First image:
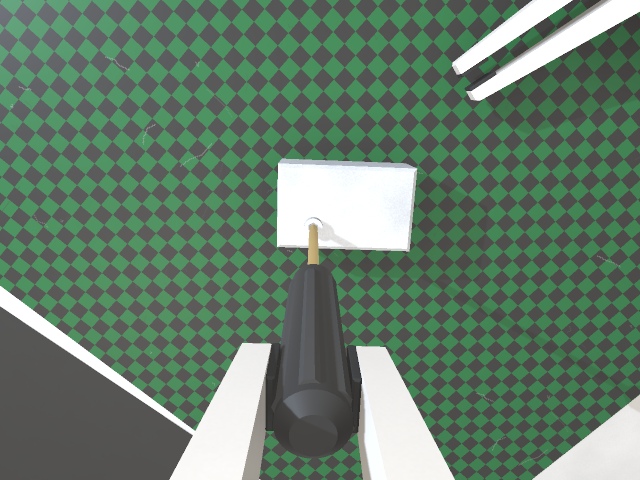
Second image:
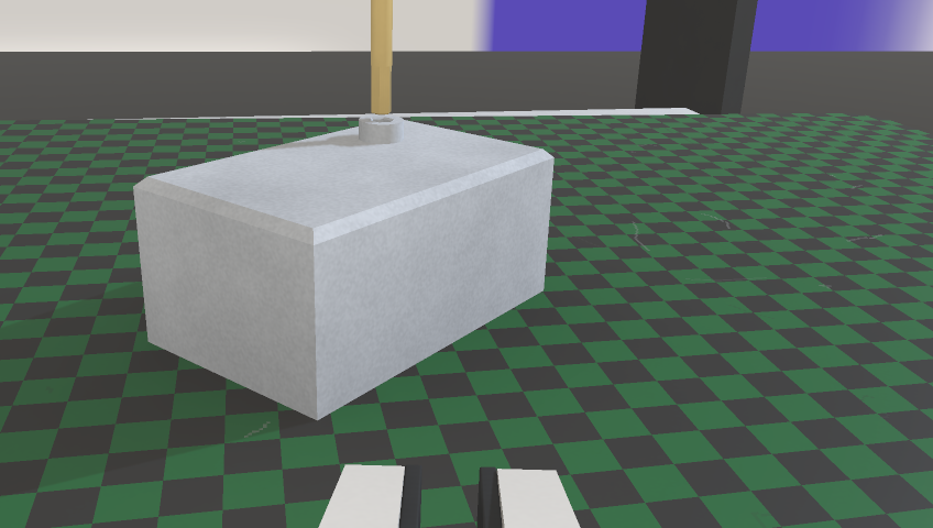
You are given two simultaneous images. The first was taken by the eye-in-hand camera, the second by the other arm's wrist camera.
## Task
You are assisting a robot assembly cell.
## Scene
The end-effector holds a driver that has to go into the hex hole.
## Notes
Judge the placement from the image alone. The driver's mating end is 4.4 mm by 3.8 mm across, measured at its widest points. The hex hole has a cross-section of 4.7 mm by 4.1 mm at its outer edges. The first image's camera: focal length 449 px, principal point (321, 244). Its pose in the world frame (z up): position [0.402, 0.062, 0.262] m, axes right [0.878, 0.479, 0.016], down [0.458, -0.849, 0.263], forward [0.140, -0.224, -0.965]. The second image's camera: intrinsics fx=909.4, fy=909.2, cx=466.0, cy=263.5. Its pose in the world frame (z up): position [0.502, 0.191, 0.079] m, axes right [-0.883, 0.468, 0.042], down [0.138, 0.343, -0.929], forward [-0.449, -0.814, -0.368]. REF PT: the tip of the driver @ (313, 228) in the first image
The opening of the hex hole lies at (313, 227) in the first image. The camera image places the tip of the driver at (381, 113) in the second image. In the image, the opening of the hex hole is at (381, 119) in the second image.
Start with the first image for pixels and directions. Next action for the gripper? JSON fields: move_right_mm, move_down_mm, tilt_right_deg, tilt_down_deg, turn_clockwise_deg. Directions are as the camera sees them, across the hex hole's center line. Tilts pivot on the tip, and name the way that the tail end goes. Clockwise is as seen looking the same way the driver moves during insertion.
{"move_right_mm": 0.0, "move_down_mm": 0.0, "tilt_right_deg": 0, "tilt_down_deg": 0, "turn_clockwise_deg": 0}
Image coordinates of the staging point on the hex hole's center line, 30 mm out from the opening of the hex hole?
(313, 242)
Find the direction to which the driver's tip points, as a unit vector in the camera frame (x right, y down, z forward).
[-0.02, -0.26, 0.96]
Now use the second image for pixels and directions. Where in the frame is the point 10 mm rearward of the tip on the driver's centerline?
(381, 65)
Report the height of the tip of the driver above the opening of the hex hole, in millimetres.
1.4
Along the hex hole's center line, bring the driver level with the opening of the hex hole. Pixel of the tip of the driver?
(381, 119)
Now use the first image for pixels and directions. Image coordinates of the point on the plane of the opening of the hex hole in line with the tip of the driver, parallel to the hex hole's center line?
(313, 227)
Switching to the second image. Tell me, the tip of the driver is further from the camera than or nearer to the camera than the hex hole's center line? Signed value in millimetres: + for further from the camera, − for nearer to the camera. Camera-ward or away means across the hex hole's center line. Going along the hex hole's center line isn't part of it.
0.0
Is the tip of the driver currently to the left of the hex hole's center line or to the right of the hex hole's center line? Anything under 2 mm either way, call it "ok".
ok
